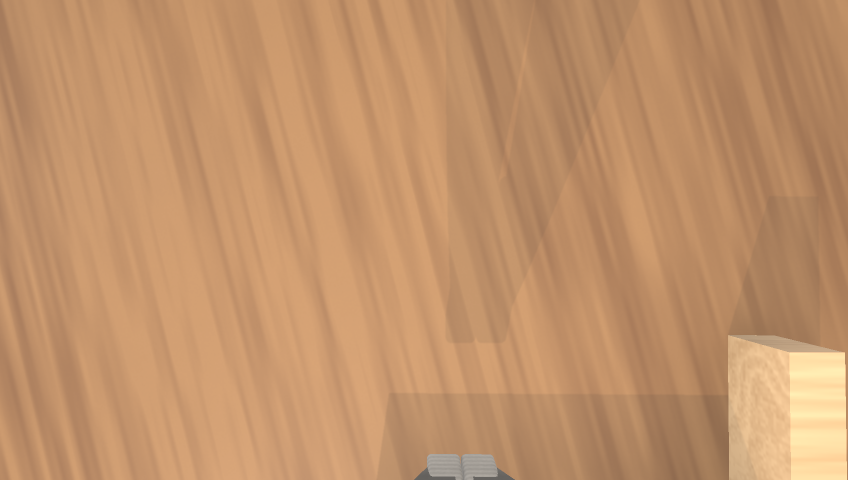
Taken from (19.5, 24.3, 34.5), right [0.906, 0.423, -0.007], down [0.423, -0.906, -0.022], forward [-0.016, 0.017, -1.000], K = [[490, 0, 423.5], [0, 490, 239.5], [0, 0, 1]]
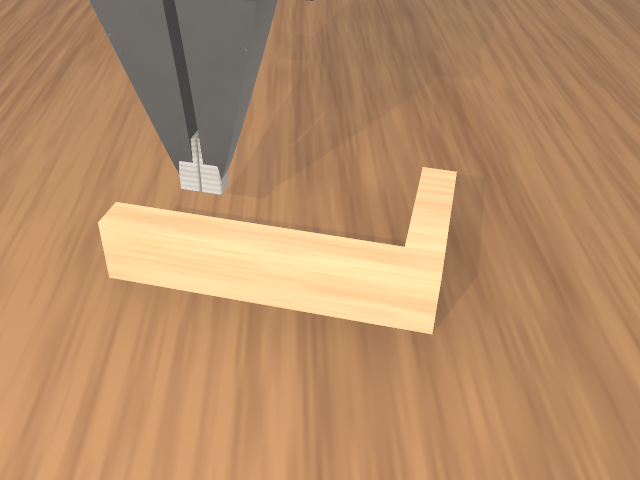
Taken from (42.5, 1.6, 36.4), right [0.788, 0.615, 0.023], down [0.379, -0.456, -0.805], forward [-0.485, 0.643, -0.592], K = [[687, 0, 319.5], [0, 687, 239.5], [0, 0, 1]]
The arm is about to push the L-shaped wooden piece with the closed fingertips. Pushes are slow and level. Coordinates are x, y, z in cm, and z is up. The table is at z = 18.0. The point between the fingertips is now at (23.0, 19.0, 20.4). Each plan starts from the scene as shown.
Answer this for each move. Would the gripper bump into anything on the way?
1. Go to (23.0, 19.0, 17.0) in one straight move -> Yes
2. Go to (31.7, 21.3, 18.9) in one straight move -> Yes
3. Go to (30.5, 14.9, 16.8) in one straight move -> Yes
